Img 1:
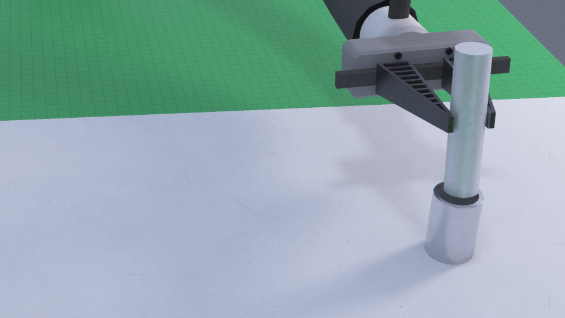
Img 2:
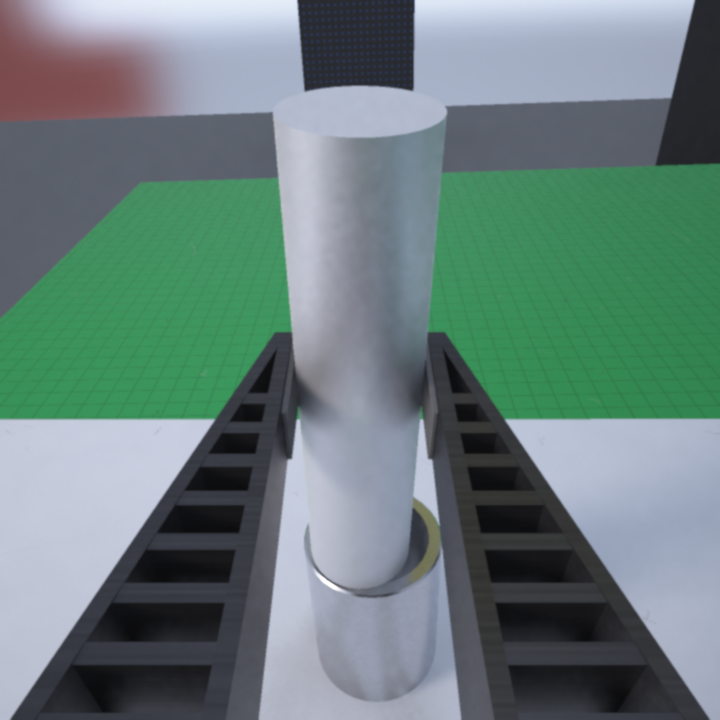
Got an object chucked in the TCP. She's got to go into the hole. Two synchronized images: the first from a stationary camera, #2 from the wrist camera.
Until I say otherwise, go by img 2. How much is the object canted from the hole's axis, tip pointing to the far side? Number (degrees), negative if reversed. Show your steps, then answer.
If it were straight, the object would be seen about 39° from end-on
It's seen about 34° from end-on
Its top leans 39 - 34 = 5° to the near side, so its tip points to the far side
Answer: 5
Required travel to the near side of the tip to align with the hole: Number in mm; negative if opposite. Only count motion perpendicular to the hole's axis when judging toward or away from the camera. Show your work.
Img 2: tip at [360, 543], hole at [372, 535]
Img 1: tip at [461, 189], hole at [458, 193]
Let g be the gap along the axis, d the offset away from img 2's camera, and s the offset to the right in img 2
s ≈ -2.8 mm
In img 2 it looks -1.6 mm out along the axis: 0.64 g + 0.77 d + 0.01 s = -1.6
In img 1 it looks 3.0 mm out along the axis: 0.85 g - 0.46 d - 0.25 s = 3.0
Solving: g = 1.1 mm, d = -3.0 mm
Answer: -3.0
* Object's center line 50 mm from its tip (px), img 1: [468, 112]
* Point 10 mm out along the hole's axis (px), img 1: [460, 179]
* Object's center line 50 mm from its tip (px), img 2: [360, 361]
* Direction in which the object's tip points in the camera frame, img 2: [0.00, 0.78, 0.62]
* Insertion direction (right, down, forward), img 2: [0.04, 0.83, 0.56]
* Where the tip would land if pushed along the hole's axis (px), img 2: [360, 547]
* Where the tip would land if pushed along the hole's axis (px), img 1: [460, 190]
